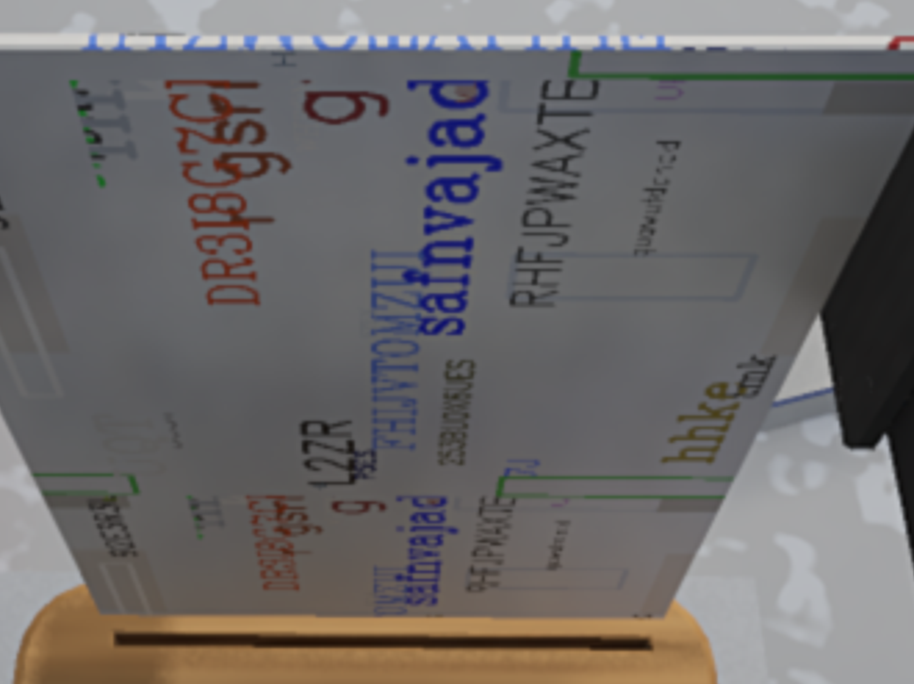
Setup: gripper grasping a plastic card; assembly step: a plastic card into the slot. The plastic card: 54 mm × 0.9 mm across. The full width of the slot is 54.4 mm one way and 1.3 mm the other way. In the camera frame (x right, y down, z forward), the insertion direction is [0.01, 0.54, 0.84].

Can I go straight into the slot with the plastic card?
Yes. It's lined up and straight, so guide it straight in.

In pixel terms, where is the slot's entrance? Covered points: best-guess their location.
[380, 641]

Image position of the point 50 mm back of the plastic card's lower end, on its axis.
[381, 379]

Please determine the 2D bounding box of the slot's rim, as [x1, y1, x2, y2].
[122, 633, 640, 649]

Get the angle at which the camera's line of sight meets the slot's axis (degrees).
17 degrees

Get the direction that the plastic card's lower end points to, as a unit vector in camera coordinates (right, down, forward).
[0.01, 0.53, 0.85]

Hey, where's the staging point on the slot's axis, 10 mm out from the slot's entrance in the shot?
[381, 609]

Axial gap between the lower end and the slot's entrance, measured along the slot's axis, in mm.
8.8 mm

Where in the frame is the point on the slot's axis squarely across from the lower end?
[381, 613]

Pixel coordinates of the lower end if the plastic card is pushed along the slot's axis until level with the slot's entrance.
[381, 641]
